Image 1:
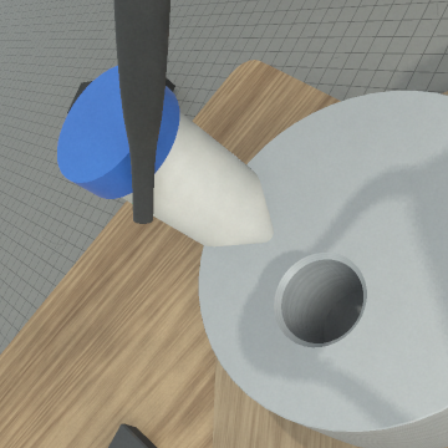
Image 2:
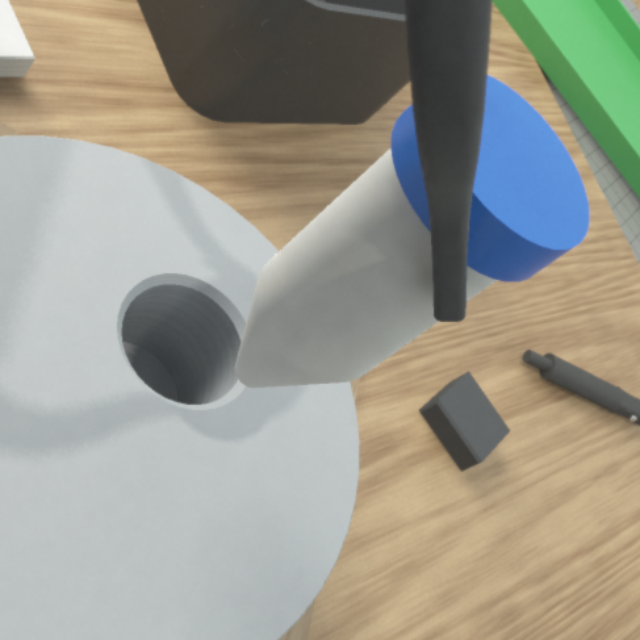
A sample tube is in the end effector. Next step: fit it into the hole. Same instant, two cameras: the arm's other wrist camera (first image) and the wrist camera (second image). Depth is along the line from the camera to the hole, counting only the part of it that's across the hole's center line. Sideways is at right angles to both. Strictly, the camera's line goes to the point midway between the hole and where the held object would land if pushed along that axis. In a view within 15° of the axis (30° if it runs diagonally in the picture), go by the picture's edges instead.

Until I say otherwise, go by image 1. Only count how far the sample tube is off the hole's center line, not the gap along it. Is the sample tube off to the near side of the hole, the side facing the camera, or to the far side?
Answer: far

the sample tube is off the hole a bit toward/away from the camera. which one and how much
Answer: away, 16 mm

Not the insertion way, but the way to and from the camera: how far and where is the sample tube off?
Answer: 16 mm too far from the camera

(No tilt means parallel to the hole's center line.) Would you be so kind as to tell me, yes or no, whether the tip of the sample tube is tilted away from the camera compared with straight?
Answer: Yes

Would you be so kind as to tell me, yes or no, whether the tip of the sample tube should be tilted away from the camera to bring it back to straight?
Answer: No

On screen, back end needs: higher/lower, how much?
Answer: Higher, 2°

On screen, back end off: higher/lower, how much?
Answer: Lower, 2°

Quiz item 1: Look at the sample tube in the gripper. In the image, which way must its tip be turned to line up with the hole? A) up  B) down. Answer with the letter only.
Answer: B

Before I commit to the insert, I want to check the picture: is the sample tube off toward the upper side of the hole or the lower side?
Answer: It's off toward the upper side in the picture.

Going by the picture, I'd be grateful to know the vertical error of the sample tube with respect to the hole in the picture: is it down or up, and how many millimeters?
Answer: Up, 7 mm

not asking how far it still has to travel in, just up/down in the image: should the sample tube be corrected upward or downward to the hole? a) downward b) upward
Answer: a
